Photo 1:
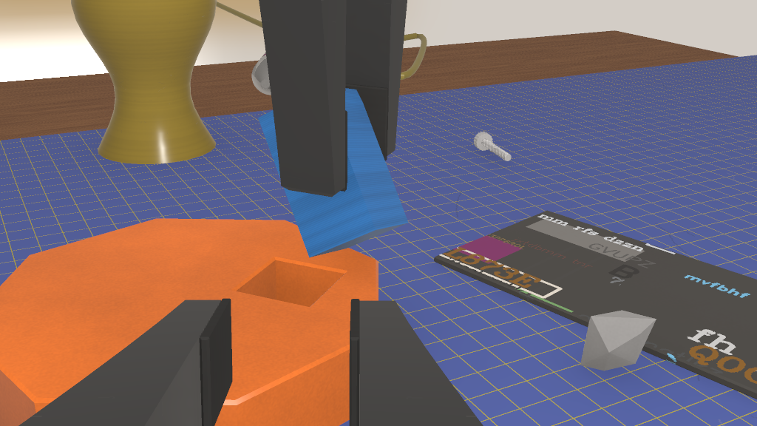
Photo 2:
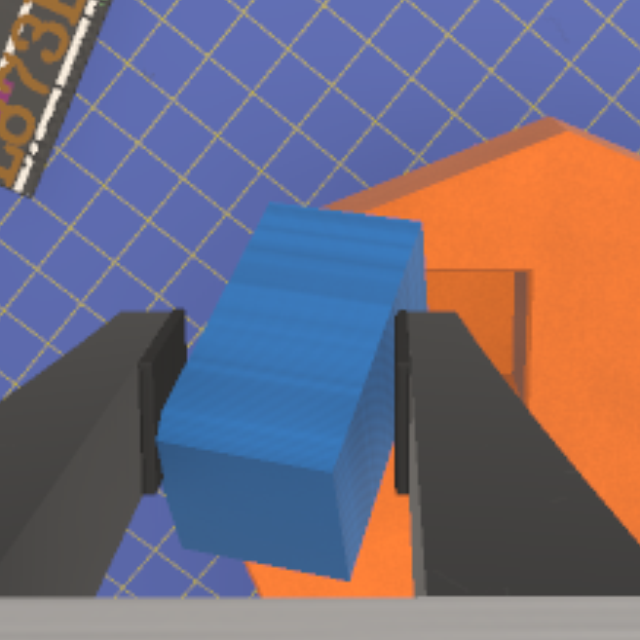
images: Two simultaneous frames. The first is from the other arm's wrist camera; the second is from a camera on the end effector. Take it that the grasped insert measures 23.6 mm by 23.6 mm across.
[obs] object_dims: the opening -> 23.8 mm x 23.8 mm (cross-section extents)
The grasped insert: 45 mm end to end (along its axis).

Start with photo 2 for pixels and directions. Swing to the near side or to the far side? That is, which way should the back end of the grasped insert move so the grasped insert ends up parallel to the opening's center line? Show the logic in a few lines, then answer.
Tip at [351, 268]
30 mm back along its center line: [289, 421]
If it were straight, that would be at [344, 325]
The difference has a component of 104.7 px to the far side
At about 7.25 px/mm, that's 104.7 / 7.25 = 14.4 mm
Its back end leans asin(14.4 / 30) = 29° that way, so its tip points to the near side
Answer: near side
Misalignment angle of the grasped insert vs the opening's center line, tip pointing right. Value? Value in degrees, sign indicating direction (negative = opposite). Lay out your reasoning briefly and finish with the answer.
Tip at [351, 268]
30 mm back along its center line: [289, 421]
If it were straight, that would be at [344, 325]
The difference has a component of 65.2 px left
At about 7.59 px/mm, that's 65.2 / 7.59 = 8.6 mm
Its back end leans asin(8.6 / 30) = 17° that way, so its tip points right
Answer: 17
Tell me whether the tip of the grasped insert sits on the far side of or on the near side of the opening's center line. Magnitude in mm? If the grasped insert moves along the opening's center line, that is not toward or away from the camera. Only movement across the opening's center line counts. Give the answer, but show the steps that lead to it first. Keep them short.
Photo 2: tip at [351, 268], opening at [454, 343]
Photo 1: tip at [360, 239], opening at [291, 280]
Let g be the gap along the axis, d the offset away from photo 2's camera, and s the offset to the right in photo 2
s ≈ -15.7 mm
In photo 2 it looks -14.1 mm out along the axis: 0.31 g + 0.94 d + 0.13 s = -14.1
In photo 1 it looks 11.4 mm out along the axis: 0.9 g + 0.19 d - 0.4 s = 11.4
Solving: g = 9.0 mm, d = -15.8 mm
Answer: 15.8 mm to the near side
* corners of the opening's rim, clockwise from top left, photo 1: [234, 289], [275, 257], [344, 271], [308, 305]
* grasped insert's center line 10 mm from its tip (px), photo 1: [348, 209]
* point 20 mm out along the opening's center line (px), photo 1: [289, 217]
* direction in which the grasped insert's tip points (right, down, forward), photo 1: [0.35, 0.93, -0.09]
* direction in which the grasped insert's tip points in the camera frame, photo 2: [0.24, -0.64, 0.73]
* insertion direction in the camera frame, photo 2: [-0.02, -0.18, 0.98]
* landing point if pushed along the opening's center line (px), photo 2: [353, 255]
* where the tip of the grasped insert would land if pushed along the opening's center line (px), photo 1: [359, 266]
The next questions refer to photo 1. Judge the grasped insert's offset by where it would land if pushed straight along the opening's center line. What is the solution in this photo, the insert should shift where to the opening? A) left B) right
A
